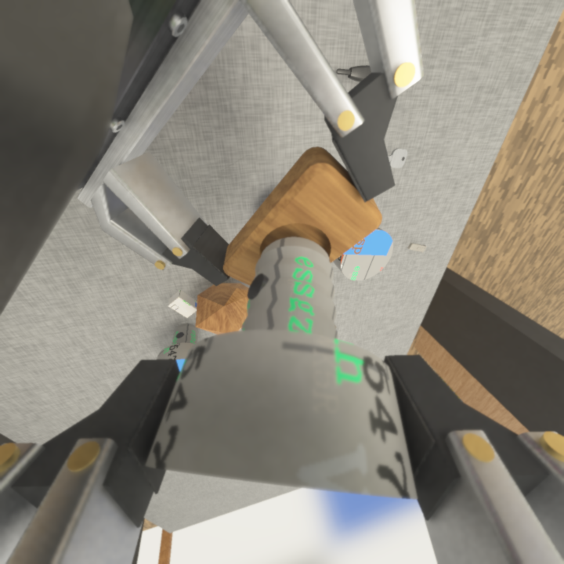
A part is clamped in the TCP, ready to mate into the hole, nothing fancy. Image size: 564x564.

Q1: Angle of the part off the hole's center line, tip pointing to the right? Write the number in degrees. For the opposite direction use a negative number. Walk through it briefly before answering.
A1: Tip at (294, 263)
50 mm back along its center line: (285, 383)
If it were straight, that would be at (303, 384)
The difference has a component of 18.5 px to the left
At about 3.41 px/mm, that's 18.5 / 3.41 = 5.4 mm
Its tail end leans asin(5.4 / 50) = 6° that way, so its tip points to the right
Answer: 6

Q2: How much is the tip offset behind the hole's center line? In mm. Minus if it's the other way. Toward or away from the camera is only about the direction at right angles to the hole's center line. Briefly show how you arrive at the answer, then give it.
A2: Tip at (294, 263), hole at (295, 253)
Gap along the axis ≈ 3.1 mm
Pushed straight in, it lands at (294, 258)
Its miss has a component of 5.0 px away from the viewer
Scale that way ≈ 1.67 px/mm
Offset = 5.0 / 1.67 = 3.0 mm
Answer: 3.0
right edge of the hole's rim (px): (331, 250)
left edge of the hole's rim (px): (260, 256)
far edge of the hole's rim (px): (296, 276)
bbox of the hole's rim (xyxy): [259, 223, 331, 276]
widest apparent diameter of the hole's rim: 72 px
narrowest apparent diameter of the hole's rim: 53 px
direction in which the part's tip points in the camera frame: [0.09, -0.76, 0.64]
